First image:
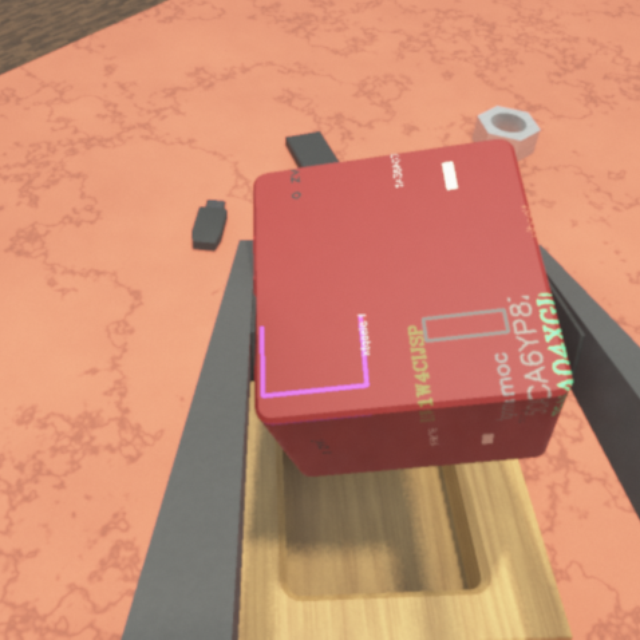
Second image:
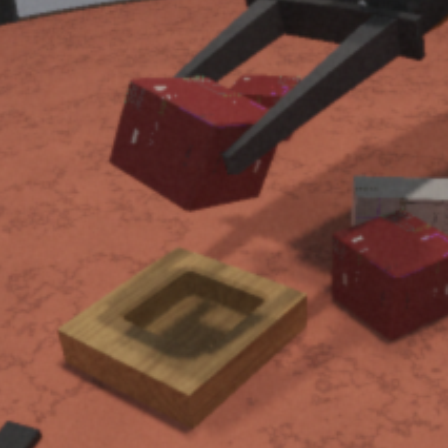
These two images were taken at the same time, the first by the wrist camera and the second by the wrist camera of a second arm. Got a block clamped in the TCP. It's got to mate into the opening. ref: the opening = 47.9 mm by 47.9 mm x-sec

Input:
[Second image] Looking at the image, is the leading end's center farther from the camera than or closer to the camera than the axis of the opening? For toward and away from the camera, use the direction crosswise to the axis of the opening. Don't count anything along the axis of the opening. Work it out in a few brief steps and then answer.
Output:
The second image: leading end at (184, 179), opening at (193, 305)
The first image: leading end at (406, 351), opening at (374, 495)
Let g be the gap along the axis, d the offset away from the second image's camera, and s the offset to the right in the second image
s ≈ 1.8 mm
In the second image it looks 52.2 mm out along the axis: 0.82 g + 0.57 d = 52.2
In the first image it looks 0.1 mm across the axis (right is positive): 0.89 d - 0.46 s = 0.1
Solving: g = 62.9 mm, d = 1.0 mm
Answer: Farther
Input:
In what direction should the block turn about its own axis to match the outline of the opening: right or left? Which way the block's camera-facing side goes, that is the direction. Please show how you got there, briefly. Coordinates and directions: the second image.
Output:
Across its leading end, its midline runs from (146, 156) to (225, 204)
Matched to the opening, that would run from (145, 156) to (226, 204)
So it's rolled about 2° left
Answer: Right
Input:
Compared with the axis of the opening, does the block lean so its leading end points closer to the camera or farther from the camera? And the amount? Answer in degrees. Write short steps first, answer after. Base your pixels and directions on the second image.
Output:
If it were straight, the block would be seen about 65° from end-on
It's seen about 68° from end-on
Its rear end leans 68 - 65 = 3° farther from the camera, so its leading end points closer to the camera
Answer: Closer, 3 degrees
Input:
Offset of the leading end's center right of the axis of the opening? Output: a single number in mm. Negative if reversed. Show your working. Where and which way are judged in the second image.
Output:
Leading end at (184, 179), opening at (193, 305)
Gap along the axis ≈ 62.9 mm
Pushed straight in, it lands at (197, 303)
Its miss has a component of 3.9 px right
Scale that way ≈ 2.19 px/mm
Offset = 3.9 / 2.19 = 1.8 mm
Answer: +1.8
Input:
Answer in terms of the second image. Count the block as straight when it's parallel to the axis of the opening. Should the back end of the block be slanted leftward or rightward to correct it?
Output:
It should be slanted leftward.
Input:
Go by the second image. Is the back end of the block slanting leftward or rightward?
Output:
It slants rightward.
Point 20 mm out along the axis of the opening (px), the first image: (383, 455)
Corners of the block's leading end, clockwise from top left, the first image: (294, 268), (498, 242), (545, 453), (302, 474)
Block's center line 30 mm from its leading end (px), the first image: (395, 285)
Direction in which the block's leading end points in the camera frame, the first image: [0.19, 0.52, 0.84]
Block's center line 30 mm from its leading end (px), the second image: (205, 112)
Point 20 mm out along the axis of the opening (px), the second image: (189, 268)
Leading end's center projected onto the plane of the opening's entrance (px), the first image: (373, 502)
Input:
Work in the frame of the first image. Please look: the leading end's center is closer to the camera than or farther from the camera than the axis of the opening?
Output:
Closer
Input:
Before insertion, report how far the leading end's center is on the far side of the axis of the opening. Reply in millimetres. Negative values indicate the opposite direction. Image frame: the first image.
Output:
-2.1
